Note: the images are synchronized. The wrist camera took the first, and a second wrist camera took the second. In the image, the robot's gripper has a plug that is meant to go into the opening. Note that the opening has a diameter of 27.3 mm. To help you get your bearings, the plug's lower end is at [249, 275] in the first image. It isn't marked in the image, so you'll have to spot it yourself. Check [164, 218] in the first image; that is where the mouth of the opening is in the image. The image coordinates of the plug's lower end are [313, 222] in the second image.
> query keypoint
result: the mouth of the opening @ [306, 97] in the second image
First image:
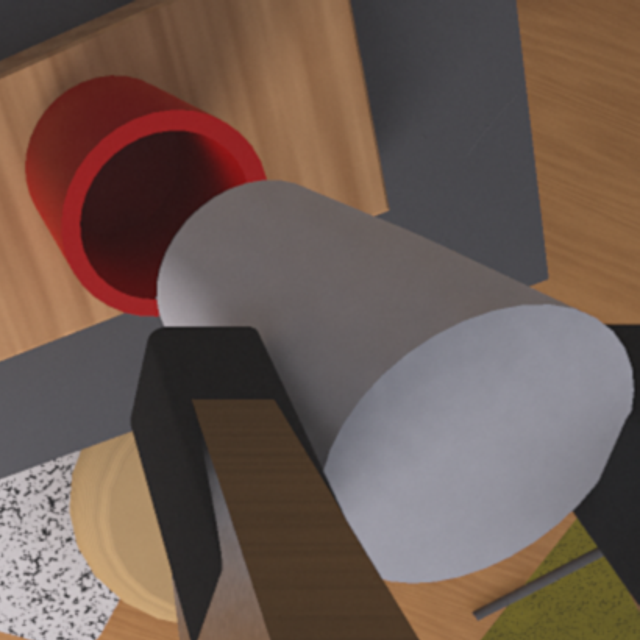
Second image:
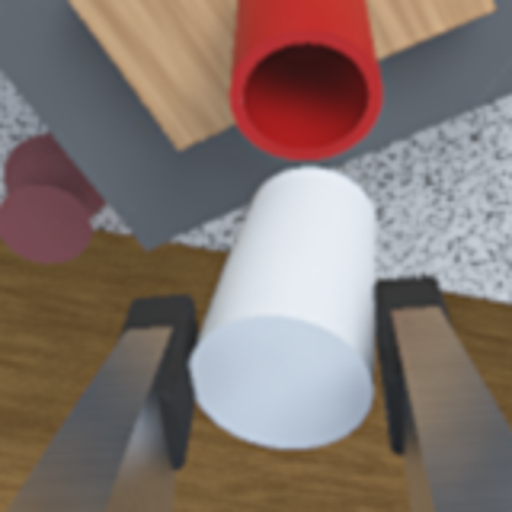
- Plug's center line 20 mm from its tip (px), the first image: [334, 342]
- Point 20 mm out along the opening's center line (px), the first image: [199, 252]
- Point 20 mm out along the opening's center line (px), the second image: [308, 148]
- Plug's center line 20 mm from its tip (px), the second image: [299, 289]
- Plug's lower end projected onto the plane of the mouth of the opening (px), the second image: [307, 108]
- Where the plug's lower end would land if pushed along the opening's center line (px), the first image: [166, 200]

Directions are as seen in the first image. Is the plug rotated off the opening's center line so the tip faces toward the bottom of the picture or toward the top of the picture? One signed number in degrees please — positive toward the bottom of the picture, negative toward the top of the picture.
-4.1

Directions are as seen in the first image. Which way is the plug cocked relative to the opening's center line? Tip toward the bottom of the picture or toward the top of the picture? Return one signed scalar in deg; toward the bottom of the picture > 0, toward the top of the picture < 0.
-4.1

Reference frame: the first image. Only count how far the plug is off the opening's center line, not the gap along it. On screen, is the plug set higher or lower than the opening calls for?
higher

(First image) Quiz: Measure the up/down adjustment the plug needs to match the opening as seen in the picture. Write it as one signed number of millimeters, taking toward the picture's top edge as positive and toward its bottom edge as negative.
-2.8 mm

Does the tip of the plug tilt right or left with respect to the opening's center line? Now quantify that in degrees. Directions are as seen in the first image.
8.1 deg left

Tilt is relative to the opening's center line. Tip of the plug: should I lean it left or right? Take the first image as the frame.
Right.
